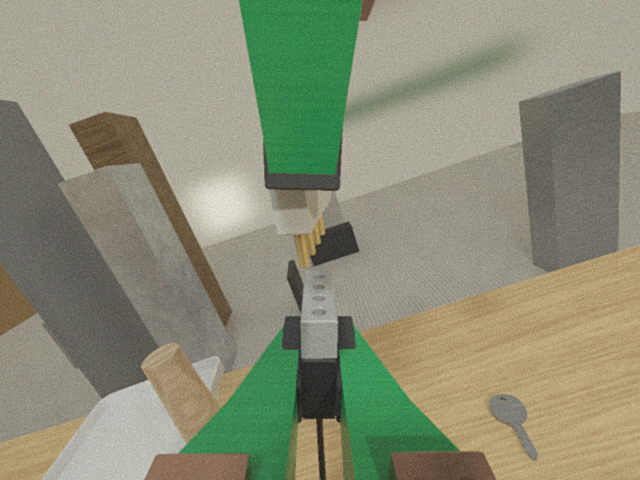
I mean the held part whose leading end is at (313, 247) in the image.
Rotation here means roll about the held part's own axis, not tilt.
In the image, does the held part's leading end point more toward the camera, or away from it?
Away

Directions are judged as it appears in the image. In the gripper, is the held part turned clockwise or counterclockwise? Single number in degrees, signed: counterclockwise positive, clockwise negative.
-13
